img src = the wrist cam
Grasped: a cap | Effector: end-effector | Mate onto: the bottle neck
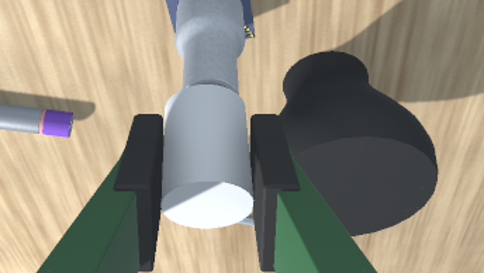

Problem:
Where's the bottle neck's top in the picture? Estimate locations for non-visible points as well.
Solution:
[210, 99]

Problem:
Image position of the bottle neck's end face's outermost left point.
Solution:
[181, 99]

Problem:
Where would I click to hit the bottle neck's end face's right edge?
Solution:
[239, 99]

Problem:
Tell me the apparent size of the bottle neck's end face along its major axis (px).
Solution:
57 px

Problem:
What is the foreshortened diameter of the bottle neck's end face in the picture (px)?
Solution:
40 px

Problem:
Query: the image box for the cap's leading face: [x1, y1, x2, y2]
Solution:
[165, 83, 245, 134]

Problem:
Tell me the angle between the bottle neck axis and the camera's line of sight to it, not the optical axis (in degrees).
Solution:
45°

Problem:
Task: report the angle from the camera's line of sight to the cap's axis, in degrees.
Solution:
51°

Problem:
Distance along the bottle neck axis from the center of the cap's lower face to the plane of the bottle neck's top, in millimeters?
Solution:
4.4 mm

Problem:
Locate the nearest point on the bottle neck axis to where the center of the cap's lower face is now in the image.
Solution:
[210, 110]

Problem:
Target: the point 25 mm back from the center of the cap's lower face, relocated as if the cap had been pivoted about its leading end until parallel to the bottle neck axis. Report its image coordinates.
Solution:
[204, 186]

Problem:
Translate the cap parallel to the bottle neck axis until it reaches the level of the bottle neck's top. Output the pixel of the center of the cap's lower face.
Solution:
[205, 98]

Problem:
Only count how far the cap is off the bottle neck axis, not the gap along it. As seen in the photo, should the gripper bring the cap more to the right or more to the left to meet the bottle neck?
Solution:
It should bring it more to the right.

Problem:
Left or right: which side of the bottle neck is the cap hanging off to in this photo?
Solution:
left

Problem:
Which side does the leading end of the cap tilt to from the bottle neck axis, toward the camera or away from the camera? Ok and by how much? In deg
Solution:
toward, 4°

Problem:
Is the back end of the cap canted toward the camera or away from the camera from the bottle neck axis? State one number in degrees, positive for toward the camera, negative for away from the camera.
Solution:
-4

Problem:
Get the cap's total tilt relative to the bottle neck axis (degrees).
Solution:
4°
